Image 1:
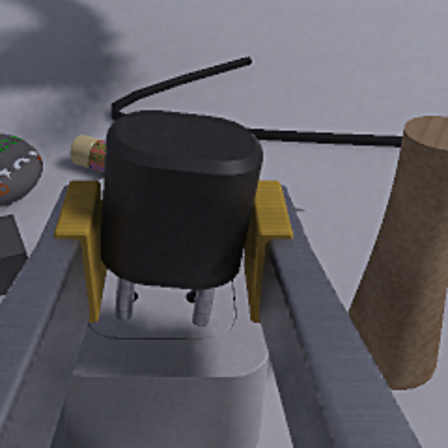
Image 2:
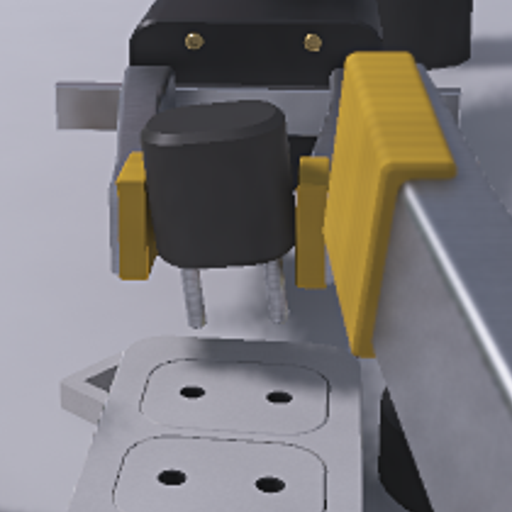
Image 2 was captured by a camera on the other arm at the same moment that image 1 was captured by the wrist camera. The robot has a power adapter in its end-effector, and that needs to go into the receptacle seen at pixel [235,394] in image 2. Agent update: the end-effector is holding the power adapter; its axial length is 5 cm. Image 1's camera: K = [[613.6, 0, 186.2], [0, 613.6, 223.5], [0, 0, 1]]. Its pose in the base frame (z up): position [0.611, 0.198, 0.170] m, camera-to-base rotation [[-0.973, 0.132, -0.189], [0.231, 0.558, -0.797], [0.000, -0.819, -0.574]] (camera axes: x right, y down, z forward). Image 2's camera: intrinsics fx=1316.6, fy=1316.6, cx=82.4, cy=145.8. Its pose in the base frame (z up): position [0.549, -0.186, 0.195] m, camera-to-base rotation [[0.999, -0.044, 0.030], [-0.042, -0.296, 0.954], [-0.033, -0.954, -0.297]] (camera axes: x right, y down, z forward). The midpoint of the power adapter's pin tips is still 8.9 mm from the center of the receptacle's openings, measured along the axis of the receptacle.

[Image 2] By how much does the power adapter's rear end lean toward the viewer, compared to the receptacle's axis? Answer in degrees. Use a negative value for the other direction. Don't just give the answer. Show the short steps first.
Tip at (238,322)
50 mm back along its center line: (210,116)
If it were straight, that would be at (238,114)
The difference has a component of 1.0 px toward the viewer
At about 1.27 px/mm, that's 1.0 / 1.27 = 0.8 mm
Its rear end leans asin(0.8 / 50) = 1° that way, so its tip points away from the viewer
Answer: 1
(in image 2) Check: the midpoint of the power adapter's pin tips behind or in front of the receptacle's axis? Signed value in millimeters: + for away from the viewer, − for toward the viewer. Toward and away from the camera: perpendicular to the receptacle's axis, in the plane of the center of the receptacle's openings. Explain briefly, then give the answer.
Image 2: tip at (238,322), receptacle at (235,394)
Image 1: tip at (161,318), receptacle at (161,296)
Let g be the gap along the axis, d the offset away from image 2's camera, and s the offset to the right in image 2
s ≈ 0.6 mm
In image 2 it looks 16.3 mm out along the axis: 0.88 g + 0.47 d = 16.3
In image 1 it looks -5.3 mm out along the axis: 0.75 g - 0.67 d - 0.02 s = -5.3
Solving: g = 9.0 mm, d = 17.9 mm
Answer: 17.9
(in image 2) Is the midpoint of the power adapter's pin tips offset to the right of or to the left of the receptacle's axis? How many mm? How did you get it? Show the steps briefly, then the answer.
Tip at (238,322), receptacle at (235,394)
Gap along the axis ≈ 8.9 mm
Pushed straight in, it lands at (238,357)
Its miss has a component of 2.7 px to the right
Scale that way ≈ 4.46 px/mm
Offset = 2.7 / 4.46 = 0.6 mm
Answer: right, 0.6 mm
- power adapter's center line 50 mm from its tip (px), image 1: (186,134)
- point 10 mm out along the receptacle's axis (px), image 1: (161,268)
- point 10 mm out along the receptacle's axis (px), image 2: (235,353)
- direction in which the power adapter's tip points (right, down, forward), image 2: [0.16, 0.94, 0.30]
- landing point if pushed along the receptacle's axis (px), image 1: (162,344)
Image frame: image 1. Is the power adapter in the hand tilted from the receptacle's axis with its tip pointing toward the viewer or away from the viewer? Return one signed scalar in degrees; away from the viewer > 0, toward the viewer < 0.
-1
